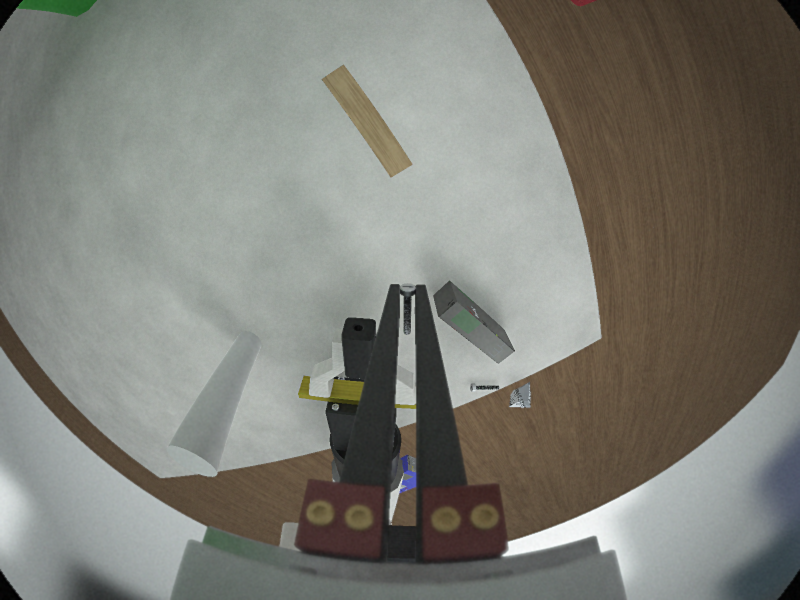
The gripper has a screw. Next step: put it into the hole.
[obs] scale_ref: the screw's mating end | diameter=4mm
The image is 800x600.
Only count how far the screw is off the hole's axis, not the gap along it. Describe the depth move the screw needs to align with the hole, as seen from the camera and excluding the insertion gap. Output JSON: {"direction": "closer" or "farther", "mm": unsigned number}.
{"direction": "farther", "mm": 3}
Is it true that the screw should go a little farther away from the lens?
Yes
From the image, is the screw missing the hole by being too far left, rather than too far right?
No
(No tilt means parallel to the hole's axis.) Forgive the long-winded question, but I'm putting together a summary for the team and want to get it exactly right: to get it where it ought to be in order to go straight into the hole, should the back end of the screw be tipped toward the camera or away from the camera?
Toward
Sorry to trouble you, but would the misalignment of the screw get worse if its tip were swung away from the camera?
No
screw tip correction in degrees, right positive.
-3
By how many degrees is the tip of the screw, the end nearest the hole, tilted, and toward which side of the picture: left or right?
3° to the right
